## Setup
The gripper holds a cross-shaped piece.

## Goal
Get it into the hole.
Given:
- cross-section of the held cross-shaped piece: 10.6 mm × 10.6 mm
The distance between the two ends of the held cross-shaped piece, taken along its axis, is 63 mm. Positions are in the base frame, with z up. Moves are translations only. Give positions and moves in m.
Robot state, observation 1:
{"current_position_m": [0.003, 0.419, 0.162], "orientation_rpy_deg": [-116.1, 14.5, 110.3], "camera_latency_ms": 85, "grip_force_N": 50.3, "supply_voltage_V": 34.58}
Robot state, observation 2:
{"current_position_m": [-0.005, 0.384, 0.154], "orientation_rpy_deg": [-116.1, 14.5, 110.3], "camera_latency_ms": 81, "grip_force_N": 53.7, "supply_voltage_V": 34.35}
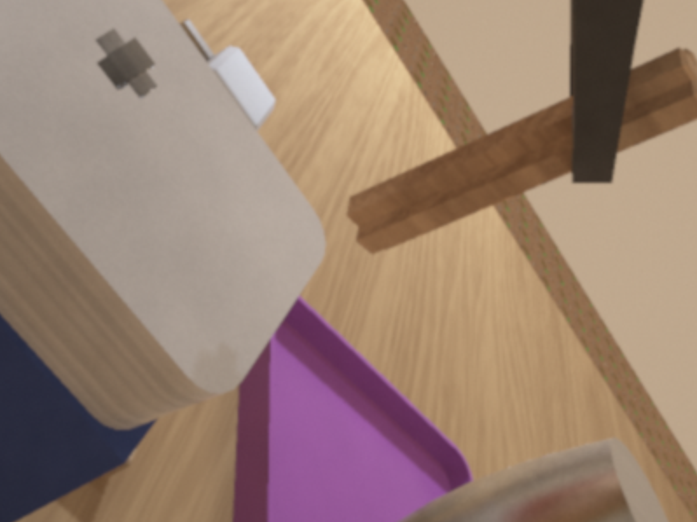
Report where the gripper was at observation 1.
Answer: [0.003, 0.419, 0.162]
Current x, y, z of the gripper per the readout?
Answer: [-0.005, 0.384, 0.154]
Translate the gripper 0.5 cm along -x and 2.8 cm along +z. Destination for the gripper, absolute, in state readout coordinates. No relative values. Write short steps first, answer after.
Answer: Now at [-0.005, 0.384, 0.154]
Move by [-0.005, 0.000, 0.028]
x: -0.005 - 0.005 = -0.010
y: 0.384 + 0.000 = 0.384
z: 0.154 + 0.028 = 0.182
=> [-0.010, 0.384, 0.182]
